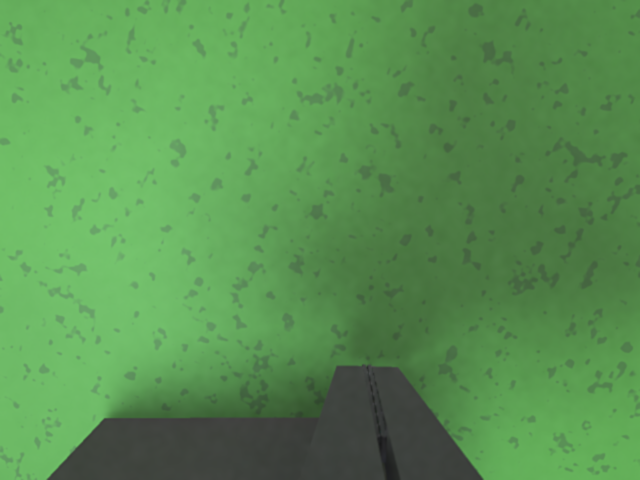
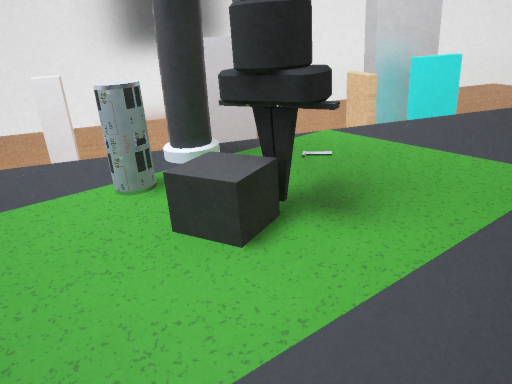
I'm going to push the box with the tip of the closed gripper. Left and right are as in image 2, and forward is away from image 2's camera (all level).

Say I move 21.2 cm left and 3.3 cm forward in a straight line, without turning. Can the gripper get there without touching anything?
No
